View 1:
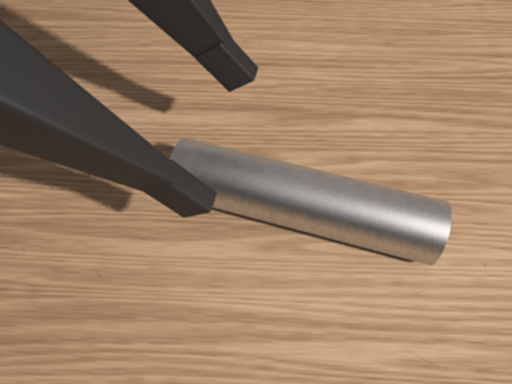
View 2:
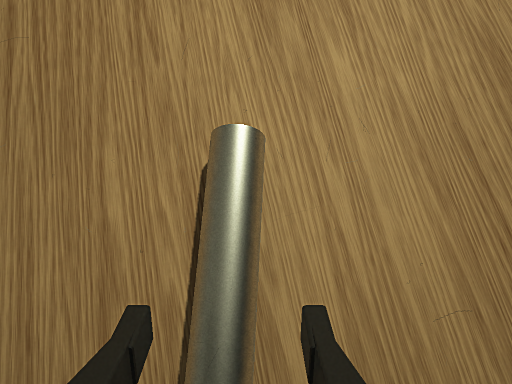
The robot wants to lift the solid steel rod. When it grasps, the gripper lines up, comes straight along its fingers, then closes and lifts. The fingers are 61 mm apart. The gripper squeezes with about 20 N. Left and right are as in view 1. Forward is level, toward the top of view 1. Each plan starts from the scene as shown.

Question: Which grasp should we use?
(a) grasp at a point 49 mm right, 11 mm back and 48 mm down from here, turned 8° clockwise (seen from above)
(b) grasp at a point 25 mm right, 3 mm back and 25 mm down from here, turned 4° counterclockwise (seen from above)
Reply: (a)

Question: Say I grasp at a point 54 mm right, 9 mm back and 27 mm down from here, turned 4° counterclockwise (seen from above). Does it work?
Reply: No.

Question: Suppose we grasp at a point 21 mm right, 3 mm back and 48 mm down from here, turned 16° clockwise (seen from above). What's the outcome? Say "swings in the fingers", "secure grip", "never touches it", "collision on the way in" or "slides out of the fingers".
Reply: swings in the fingers

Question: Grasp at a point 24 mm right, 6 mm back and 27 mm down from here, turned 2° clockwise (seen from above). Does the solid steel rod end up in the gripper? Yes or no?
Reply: No

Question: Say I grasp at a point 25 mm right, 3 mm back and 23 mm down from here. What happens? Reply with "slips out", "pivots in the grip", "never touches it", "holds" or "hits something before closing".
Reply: slips out

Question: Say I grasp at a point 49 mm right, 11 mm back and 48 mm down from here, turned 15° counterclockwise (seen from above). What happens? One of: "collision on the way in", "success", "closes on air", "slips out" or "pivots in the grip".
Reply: pivots in the grip
